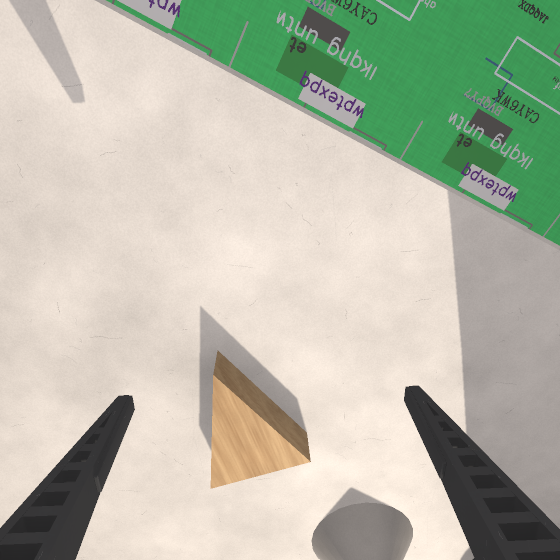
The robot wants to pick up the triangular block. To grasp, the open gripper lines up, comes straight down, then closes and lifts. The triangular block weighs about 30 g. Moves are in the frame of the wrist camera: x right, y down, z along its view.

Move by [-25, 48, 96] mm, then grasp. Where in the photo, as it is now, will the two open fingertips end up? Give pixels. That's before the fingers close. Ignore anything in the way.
[147, 438] and [315, 432]

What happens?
It's held firmly, and lifts cleanly.

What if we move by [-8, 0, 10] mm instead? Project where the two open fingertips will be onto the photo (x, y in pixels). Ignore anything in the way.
[122, 394] and [376, 386]

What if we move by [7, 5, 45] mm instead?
[181, 384] and [390, 377]
